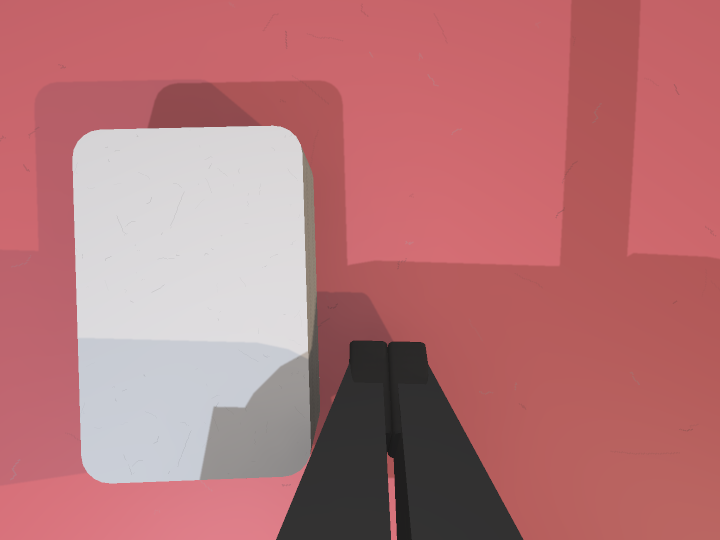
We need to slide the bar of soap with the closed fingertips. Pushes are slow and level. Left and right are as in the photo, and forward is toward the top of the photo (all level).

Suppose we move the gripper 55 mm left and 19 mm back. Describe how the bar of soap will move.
It slides, and turns clockwise by about 45° (seen from above).
